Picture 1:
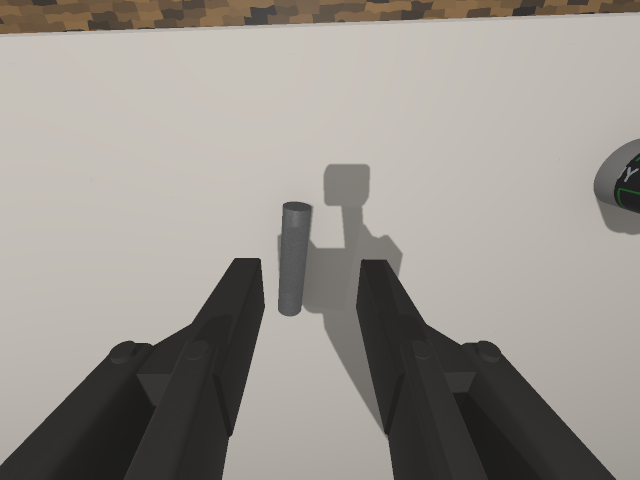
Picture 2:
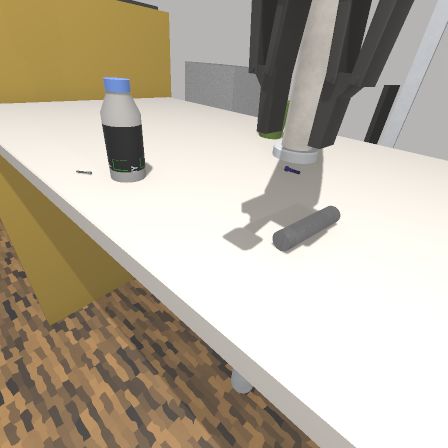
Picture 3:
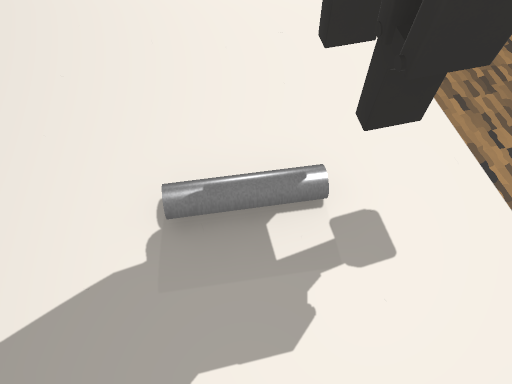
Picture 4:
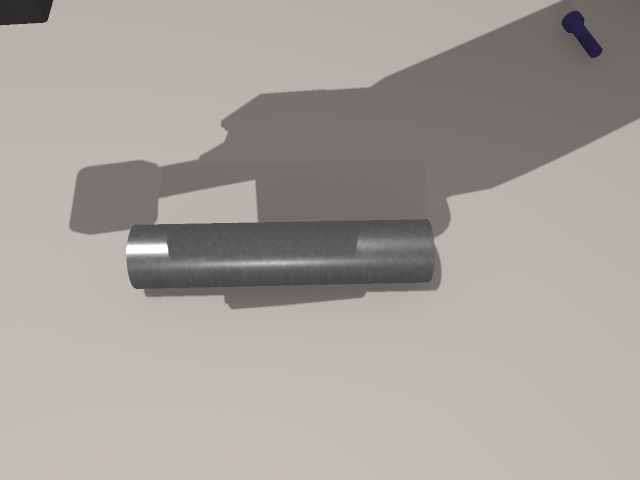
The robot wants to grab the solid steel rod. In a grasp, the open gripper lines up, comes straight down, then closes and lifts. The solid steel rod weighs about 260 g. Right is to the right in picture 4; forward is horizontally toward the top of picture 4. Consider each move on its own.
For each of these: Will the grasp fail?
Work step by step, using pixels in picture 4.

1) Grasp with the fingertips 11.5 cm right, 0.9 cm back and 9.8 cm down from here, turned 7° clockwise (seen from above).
Open fingertips: [488, 307] and [470, 214]
Their height above the table: 0.9 cm
Way in: clear.
Between the pads: nothing. They close 0.5 cm to the side of it.
Answer: Yes.

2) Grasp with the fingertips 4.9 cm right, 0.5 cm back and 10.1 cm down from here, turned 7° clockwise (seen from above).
Open fingertips: [277, 298] and [283, 208]
Their height above the table: 0.5 cm
Way in: clear.
The fingers overlap it by 1.6 cm from their tips.
Width at the pads: 2.1 cm
Once gripped, the pads press on it head-on.
Weight: about 260 g
Center of mass: [283, 253], 0.1 cm horizontally from the middle of where it's gripped
The pads can hold that.
Answer: No.

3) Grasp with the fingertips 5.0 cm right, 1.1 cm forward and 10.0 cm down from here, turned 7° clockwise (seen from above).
Open fingertips: [284, 256] and [289, 174]
Their height above the table: 0.7 cm
Way in: a finger hits the solid steel rod at [320, 235].
Answer: Yes.

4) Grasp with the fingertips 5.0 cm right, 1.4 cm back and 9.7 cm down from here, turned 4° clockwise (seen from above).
Open fingertips: [283, 222] and [283, 318]
Their height above the table: 0.9 cm
Way in: clear.
The fingers overlap it by 1.2 cm from their tips.
Width at the pads: 2.0 cm
Once gripped, the pads press on it head-on.
Weight: about 260 g
Center of mass: [283, 253], 0.0 cm horizontally from the middle of where it's gripped
The pads can hold that.
Answer: No.

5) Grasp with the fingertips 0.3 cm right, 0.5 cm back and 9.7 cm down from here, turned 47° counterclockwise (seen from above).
Open fingertips: [106, 218] and [183, 273]
Their height above the table: 1.0 cm
Way in: a finger hits the solid steel rod at [196, 237].
Answer: Yes.
